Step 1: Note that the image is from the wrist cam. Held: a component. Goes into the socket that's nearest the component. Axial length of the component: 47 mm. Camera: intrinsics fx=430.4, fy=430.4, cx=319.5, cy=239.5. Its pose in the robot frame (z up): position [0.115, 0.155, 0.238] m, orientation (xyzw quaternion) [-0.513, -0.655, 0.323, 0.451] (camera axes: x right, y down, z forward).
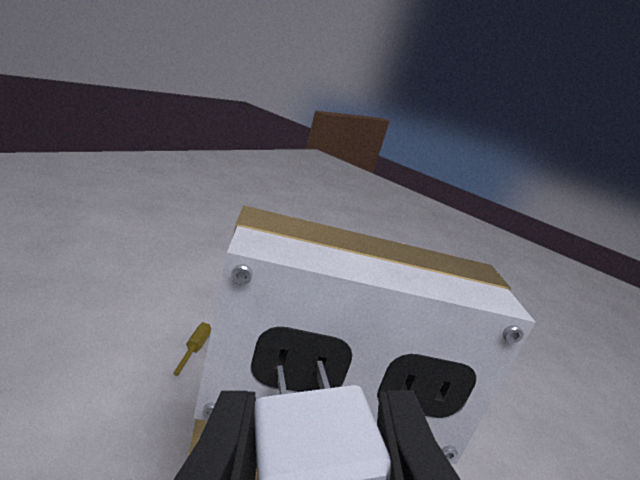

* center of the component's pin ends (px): x=299, y=370
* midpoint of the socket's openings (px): x=301, y=363
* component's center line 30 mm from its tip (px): x=316, y=444
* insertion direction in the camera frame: [-0.02, -0.40, 0.91]
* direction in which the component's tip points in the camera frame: [-0.18, -0.35, 0.92]
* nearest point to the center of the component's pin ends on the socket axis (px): x=301, y=366
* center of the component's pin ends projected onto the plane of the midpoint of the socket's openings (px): x=299, y=367
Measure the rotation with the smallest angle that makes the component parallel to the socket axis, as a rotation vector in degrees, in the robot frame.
[-1, 5, -8]
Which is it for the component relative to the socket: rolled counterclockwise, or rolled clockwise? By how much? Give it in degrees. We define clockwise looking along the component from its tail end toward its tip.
counterclockwise, 15°
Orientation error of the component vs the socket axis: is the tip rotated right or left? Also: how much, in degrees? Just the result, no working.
left, 9°
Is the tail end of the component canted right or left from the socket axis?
right
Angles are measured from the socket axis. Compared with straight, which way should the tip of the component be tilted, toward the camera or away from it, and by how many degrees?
Toward the camera, 4°
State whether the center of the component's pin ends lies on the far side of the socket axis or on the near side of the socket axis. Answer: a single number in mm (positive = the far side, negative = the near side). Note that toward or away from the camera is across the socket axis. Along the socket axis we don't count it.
1.9
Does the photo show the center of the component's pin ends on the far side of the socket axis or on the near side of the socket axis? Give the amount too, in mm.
far side, 1.9 mm
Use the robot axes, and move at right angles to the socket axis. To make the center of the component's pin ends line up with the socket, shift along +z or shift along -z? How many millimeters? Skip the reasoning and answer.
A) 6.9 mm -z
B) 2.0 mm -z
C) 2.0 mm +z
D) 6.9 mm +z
C
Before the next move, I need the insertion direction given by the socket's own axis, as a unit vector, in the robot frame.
[-1.00, -0.09, 0.00]
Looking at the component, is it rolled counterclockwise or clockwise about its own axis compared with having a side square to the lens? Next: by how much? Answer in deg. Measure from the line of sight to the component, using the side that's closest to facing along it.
clockwise, 9°
